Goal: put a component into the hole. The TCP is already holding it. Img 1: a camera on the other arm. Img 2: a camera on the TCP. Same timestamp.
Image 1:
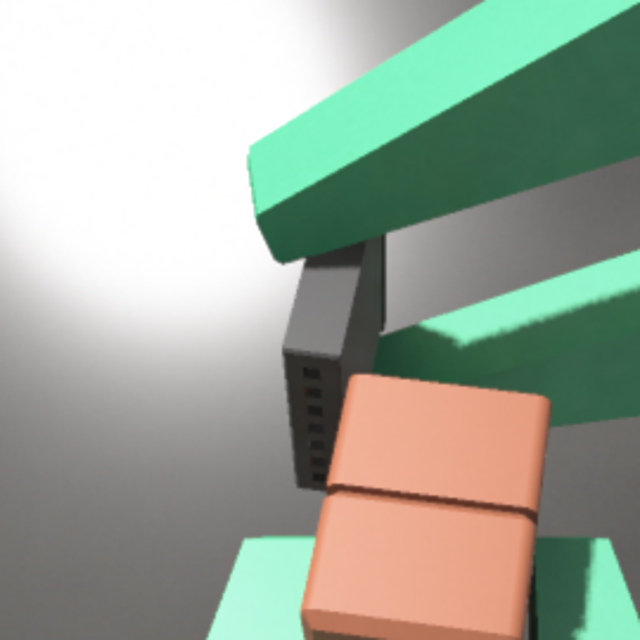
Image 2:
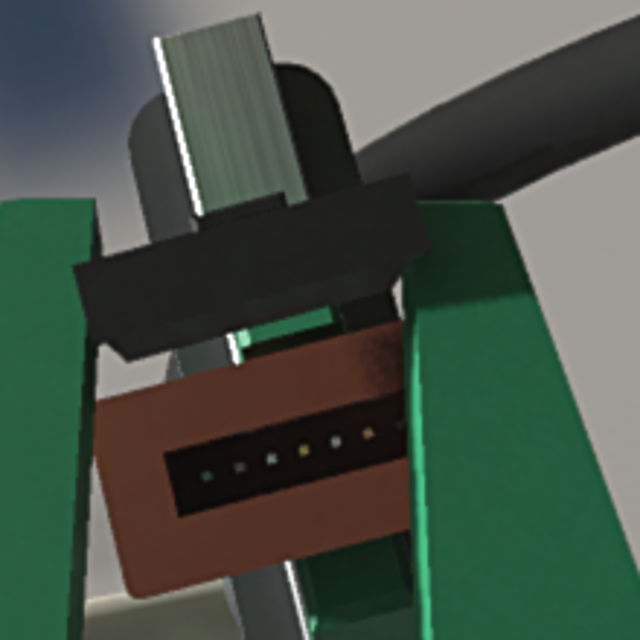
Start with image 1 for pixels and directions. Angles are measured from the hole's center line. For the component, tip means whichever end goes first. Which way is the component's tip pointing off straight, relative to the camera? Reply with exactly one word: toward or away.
toward
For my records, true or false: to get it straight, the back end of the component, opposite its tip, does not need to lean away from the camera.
True
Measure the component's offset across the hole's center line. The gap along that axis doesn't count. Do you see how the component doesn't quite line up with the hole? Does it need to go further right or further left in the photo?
It needs to go further right.
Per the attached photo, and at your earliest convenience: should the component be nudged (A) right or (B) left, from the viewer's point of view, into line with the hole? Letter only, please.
A
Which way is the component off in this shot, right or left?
It's off to the left.
